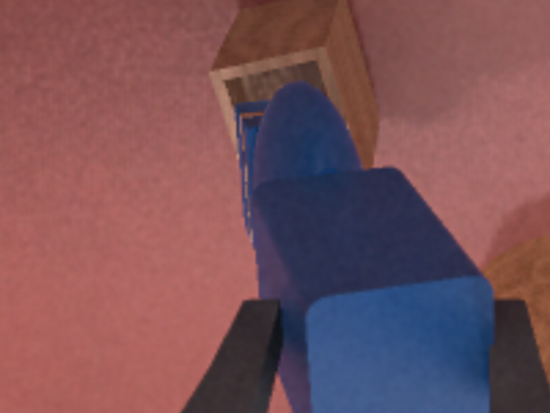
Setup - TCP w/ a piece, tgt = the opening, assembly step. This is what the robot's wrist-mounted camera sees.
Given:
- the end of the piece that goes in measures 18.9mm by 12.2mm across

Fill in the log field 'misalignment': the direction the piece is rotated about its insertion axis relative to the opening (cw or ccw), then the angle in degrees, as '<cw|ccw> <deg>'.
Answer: cw 13
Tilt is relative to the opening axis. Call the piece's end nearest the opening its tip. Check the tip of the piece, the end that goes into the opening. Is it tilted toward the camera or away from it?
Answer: Away from it
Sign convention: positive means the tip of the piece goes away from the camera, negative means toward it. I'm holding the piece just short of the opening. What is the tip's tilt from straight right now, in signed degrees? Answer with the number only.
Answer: 11
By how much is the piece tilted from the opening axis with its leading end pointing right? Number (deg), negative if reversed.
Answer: -15
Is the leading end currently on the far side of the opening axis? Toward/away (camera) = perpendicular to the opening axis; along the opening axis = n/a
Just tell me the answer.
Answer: No
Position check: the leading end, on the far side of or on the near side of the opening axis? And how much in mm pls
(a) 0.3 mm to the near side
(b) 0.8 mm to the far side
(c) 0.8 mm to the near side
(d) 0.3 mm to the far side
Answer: c
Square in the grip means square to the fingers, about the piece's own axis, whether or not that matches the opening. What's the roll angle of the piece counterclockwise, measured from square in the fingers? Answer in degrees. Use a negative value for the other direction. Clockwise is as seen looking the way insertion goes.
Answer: +1
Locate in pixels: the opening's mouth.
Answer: [290, 133]
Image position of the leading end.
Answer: [279, 159]
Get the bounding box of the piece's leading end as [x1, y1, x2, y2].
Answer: [235, 96, 321, 220]
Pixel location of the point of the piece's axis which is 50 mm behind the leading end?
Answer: [355, 295]
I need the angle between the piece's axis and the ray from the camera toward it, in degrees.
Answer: 21°
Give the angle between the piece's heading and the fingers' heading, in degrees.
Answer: 18°
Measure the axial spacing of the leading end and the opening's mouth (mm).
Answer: 11.5 mm
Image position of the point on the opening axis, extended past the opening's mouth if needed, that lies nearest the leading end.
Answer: [281, 164]
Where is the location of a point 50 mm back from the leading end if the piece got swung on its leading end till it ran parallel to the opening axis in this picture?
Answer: [224, 338]
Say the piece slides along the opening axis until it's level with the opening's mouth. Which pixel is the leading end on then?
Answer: [289, 128]
